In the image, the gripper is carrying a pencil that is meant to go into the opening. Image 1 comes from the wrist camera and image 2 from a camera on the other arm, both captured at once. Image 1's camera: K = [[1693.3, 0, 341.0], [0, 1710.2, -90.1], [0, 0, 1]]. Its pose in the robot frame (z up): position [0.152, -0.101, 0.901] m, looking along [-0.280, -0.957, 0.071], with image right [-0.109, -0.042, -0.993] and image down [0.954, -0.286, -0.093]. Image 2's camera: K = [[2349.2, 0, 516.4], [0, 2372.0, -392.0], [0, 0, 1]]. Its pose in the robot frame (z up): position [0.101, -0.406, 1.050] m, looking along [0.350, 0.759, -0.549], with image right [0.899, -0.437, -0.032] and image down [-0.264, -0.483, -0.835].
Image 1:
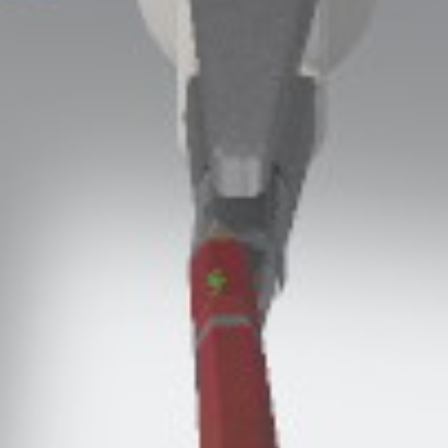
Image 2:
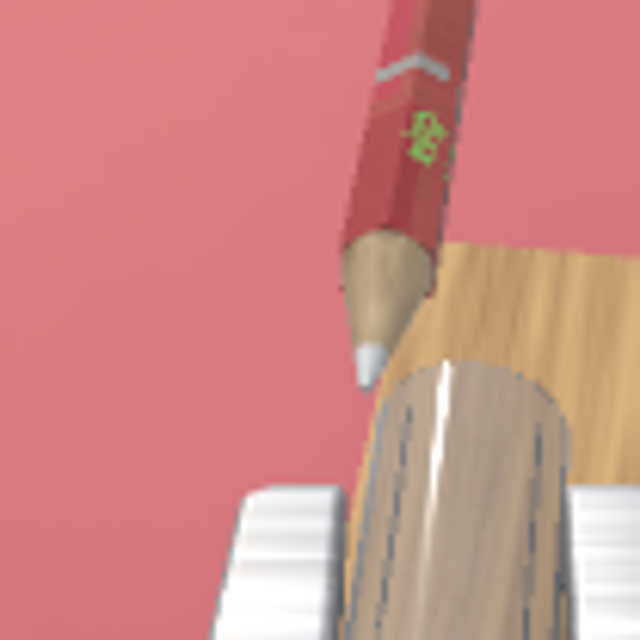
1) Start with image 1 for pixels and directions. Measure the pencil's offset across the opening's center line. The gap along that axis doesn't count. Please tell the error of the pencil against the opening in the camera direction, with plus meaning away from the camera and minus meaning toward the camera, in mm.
-6.7 mm

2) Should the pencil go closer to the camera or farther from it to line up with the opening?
Farther
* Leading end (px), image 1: (216, 222)
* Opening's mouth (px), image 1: (237, 274)
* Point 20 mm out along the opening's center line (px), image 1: (232, 351)
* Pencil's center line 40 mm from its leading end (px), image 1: (232, 385)
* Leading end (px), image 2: (365, 389)
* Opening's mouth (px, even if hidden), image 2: (473, 430)
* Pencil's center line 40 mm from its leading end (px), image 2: (428, 45)
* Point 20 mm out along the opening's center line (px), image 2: (495, 217)
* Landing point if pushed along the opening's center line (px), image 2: (365, 391)
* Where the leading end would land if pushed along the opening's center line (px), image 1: (216, 222)
